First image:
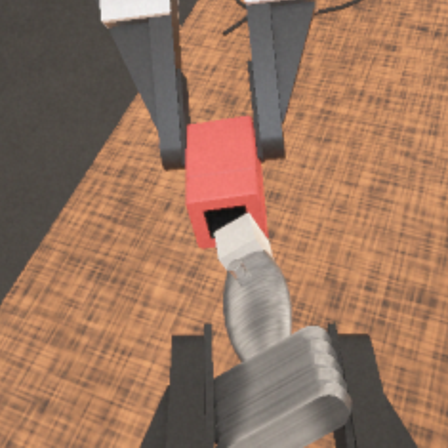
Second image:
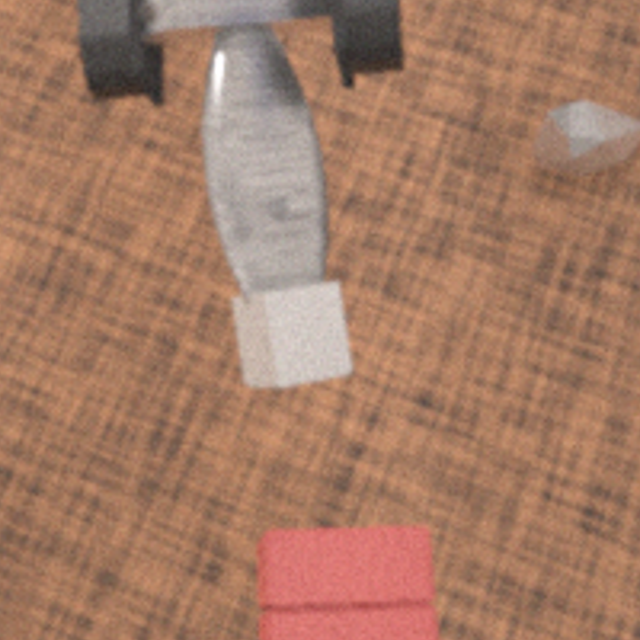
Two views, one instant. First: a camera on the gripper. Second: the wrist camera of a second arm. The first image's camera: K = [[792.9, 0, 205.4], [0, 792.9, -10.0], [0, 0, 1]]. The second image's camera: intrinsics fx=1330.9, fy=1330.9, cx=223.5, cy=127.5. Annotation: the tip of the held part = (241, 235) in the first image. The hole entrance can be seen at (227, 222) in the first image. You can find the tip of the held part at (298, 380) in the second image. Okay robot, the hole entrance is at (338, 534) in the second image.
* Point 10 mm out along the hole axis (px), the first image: (229, 261)
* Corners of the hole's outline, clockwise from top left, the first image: (203, 211), (244, 205), (251, 232), (211, 238)
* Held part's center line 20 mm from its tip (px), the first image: (257, 307)
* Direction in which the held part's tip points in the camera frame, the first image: [-0.09, -0.30, 0.95]
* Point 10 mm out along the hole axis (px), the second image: (332, 429)
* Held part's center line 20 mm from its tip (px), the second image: (265, 167)
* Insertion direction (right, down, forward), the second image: [0.03, 0.93, -0.36]
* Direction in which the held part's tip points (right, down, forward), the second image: [0.15, 0.98, -0.11]
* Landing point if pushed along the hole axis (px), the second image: (305, 526)
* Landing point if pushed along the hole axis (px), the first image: (238, 184)

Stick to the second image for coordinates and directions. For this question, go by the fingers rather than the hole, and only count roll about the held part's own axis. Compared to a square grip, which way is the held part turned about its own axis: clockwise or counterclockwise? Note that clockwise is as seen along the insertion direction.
Counterclockwise

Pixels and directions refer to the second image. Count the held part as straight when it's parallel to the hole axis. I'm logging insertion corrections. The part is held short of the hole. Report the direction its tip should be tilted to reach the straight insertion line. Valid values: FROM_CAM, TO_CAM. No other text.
TO_CAM

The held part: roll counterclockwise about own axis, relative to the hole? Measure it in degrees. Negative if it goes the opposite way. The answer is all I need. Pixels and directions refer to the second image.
20

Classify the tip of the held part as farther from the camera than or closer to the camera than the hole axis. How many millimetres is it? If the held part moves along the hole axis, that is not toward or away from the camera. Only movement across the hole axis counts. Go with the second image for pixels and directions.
11.1 mm closer

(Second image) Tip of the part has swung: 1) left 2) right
2

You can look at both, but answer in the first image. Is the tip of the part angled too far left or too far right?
Too far left

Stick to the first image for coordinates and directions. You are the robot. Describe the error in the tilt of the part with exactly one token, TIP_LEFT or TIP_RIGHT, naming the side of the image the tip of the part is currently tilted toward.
TIP_LEFT

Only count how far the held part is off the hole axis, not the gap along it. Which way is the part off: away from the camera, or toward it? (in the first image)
toward
